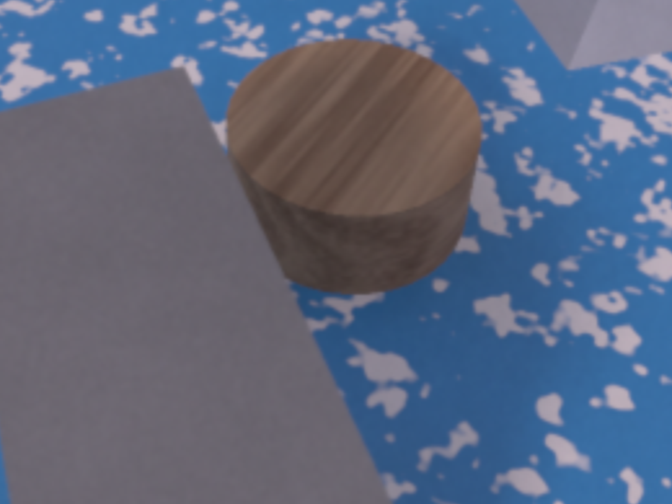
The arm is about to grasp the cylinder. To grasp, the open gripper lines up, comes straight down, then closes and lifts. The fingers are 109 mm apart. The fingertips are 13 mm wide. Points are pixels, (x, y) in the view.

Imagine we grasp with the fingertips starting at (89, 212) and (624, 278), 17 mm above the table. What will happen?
It slips out as the fingers close.
